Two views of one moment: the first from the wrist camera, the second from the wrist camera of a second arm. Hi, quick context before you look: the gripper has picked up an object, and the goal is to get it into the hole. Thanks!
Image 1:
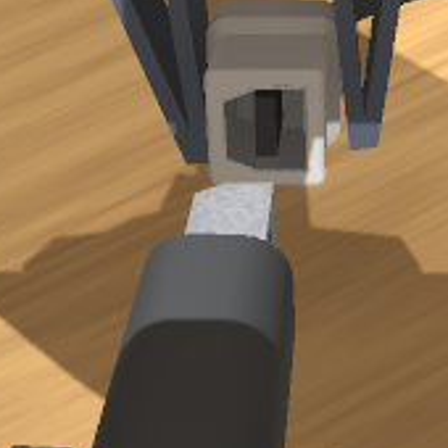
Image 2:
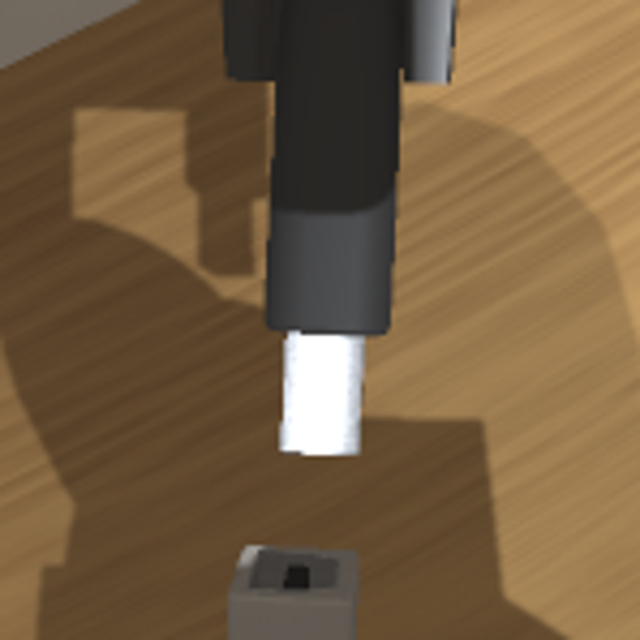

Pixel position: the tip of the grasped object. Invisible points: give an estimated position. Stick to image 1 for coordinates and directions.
(236, 217)
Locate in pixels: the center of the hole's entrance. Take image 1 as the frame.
(265, 130)
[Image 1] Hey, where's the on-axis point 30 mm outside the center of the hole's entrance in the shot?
(238, 274)
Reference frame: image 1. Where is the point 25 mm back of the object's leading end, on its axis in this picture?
(201, 404)
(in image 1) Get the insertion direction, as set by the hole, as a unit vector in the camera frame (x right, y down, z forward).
[0.00, -0.30, 0.95]
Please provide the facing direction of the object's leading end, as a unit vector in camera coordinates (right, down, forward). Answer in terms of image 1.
[0.03, -0.43, 0.90]
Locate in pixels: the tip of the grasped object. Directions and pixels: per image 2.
(321, 447)
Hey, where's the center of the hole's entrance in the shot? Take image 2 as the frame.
(296, 571)
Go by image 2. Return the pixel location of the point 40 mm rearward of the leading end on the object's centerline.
(341, 46)
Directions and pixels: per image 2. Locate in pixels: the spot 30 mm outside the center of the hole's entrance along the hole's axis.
(300, 278)
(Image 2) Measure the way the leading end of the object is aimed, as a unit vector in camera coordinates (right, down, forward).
[-0.05, 0.99, -0.15]
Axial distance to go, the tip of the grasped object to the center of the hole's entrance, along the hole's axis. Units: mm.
12.0 mm
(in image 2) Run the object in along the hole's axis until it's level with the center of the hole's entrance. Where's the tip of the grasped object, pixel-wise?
(319, 556)
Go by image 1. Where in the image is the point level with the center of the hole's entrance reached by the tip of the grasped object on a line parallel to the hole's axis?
(247, 166)
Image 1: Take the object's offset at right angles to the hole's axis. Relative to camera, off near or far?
Far
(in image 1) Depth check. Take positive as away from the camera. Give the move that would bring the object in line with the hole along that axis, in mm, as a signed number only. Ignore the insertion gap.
-4.3
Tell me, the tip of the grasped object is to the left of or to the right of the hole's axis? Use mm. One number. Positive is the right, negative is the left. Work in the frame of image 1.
-1.1
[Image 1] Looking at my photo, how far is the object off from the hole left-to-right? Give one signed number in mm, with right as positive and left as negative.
-1.1 mm
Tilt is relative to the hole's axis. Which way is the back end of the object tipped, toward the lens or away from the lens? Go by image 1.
Away from the lens
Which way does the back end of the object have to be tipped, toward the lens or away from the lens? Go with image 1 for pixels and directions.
Toward the lens
